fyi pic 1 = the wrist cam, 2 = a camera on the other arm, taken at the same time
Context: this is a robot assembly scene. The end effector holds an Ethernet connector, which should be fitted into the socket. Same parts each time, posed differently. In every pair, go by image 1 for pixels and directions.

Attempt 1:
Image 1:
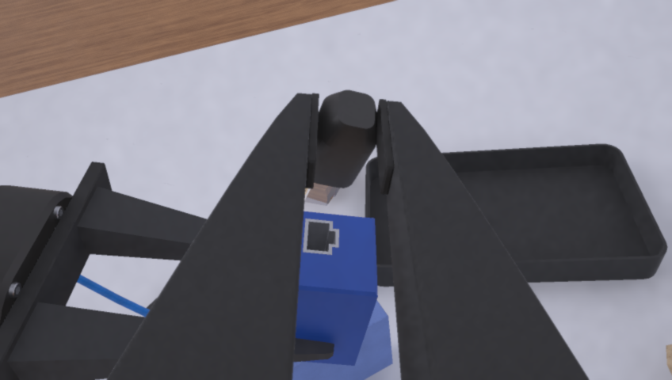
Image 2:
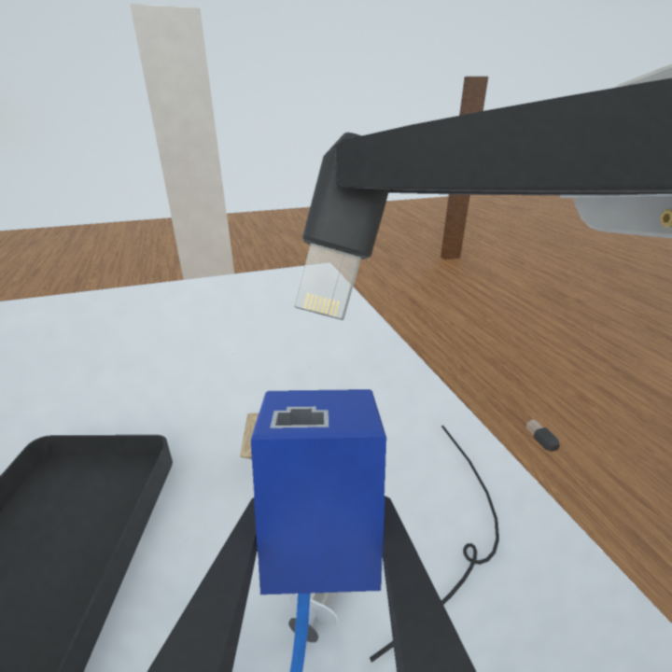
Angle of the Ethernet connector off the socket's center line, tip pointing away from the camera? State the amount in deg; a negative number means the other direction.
15
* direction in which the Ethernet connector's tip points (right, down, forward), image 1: [-0.26, 0.45, 0.85]

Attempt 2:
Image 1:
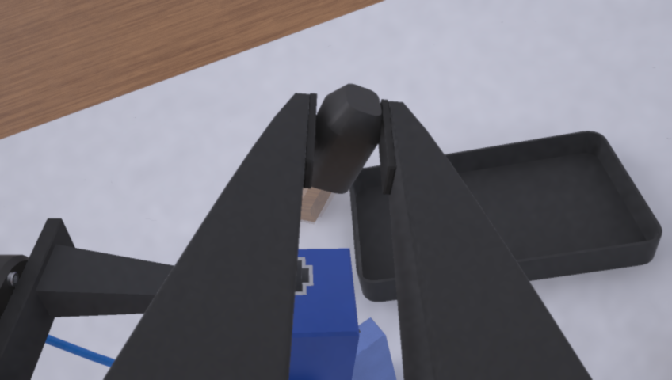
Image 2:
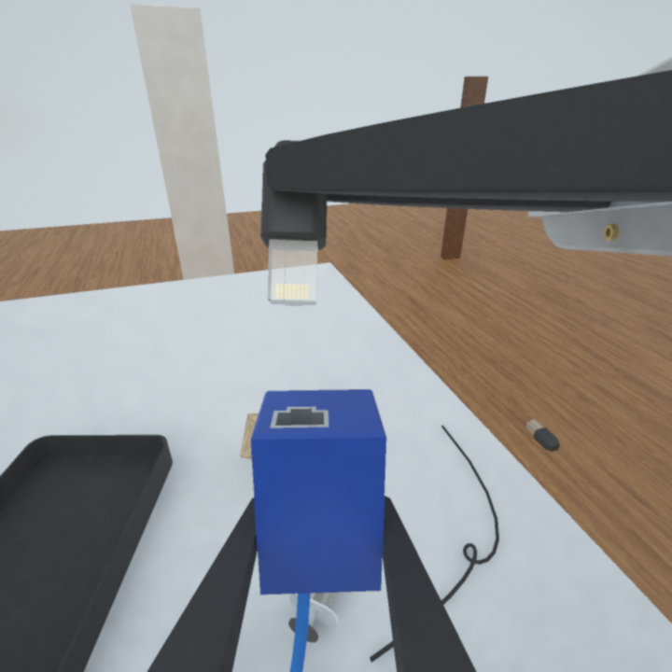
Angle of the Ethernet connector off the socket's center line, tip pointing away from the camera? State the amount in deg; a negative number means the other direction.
1
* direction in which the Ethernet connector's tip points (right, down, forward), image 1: [-0.40, 0.65, 0.65]

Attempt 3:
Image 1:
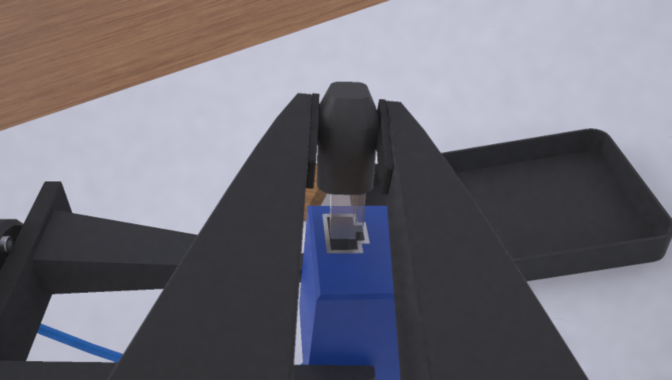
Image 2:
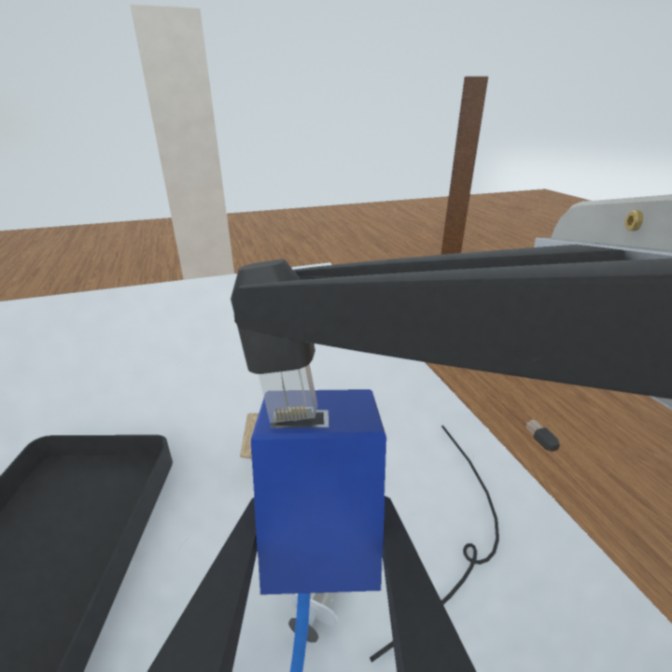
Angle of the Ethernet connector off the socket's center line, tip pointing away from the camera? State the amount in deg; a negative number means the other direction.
-8
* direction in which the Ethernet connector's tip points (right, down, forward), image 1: [-0.03, 0.84, 0.55]
